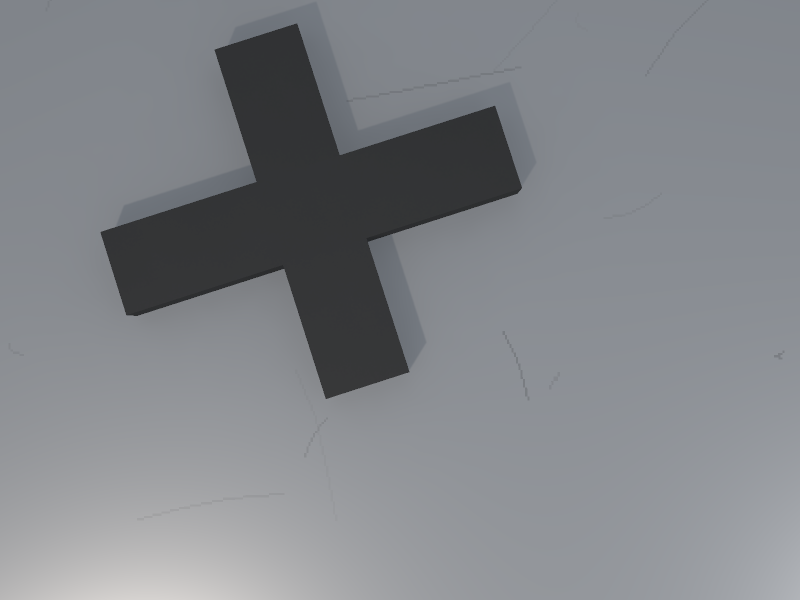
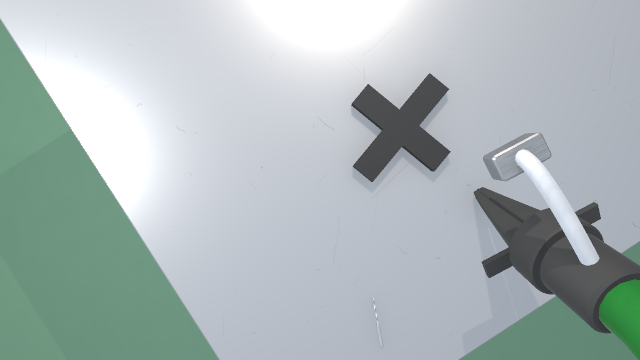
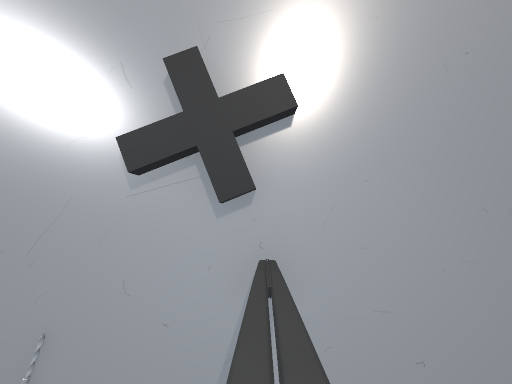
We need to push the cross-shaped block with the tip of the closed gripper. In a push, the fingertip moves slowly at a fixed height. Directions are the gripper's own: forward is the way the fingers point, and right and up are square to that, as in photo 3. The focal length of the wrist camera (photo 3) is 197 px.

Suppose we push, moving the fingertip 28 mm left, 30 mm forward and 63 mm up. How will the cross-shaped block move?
It slides along with almost no turn.
